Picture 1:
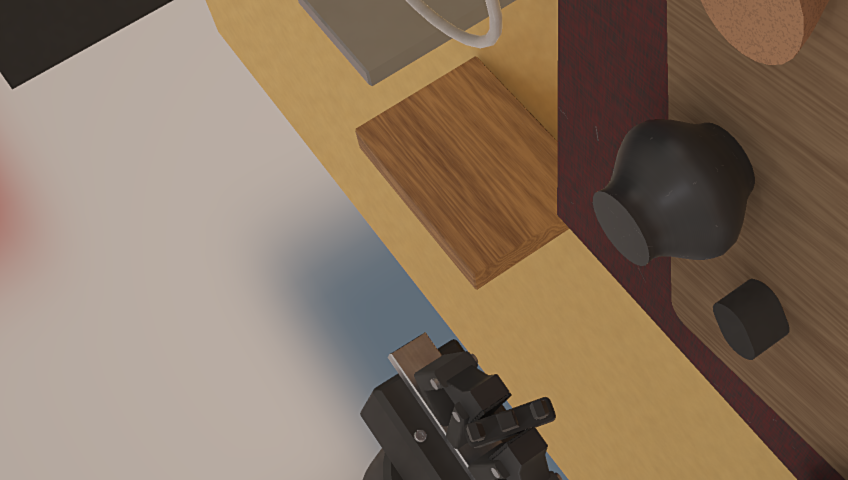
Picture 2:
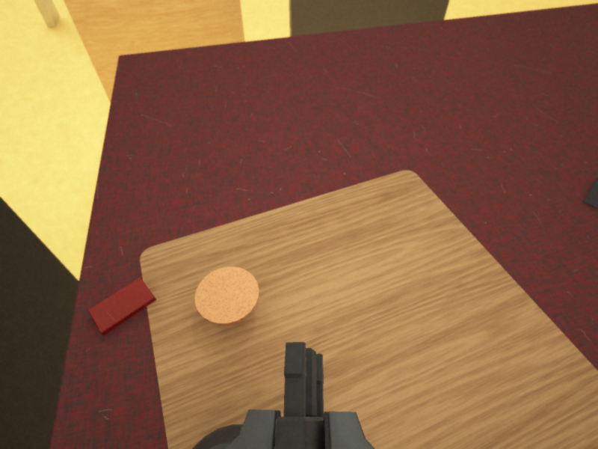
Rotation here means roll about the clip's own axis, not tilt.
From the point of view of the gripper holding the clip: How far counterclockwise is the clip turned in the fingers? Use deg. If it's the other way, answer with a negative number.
15.7
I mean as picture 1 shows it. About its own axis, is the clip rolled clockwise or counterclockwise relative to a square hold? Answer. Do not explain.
Clockwise
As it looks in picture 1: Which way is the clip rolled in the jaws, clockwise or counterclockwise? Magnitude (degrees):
Clockwise, 15.7 degrees
